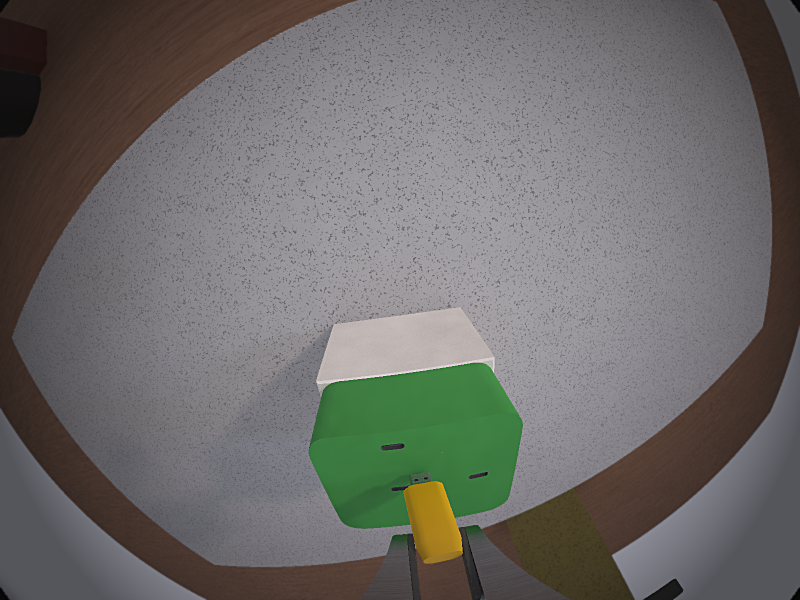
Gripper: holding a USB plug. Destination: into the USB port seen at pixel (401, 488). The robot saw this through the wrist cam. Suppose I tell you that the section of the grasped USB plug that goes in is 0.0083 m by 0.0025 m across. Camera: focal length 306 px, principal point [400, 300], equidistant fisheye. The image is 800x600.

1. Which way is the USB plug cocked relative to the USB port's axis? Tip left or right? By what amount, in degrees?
Left, 5°
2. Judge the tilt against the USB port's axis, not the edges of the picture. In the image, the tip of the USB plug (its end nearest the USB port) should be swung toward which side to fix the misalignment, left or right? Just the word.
right
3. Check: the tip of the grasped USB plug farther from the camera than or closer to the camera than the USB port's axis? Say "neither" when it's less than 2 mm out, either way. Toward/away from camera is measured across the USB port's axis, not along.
Closer
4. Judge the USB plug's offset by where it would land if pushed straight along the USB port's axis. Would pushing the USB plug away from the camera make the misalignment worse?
No
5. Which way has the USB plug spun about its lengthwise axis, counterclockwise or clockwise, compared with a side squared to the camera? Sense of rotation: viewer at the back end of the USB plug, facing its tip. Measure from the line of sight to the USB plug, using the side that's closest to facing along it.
Clockwise
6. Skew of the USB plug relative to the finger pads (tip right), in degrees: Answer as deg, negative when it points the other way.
-6
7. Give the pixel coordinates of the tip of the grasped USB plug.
[419, 474]
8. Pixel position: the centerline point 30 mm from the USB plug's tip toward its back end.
[438, 539]
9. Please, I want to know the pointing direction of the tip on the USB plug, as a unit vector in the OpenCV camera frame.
[-0.16, -0.31, 0.94]
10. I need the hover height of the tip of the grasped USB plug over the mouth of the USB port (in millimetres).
1.8 mm
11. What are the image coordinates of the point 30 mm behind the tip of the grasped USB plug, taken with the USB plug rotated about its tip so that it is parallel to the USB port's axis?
[429, 541]
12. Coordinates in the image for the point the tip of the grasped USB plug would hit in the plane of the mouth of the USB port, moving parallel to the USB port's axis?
[418, 471]
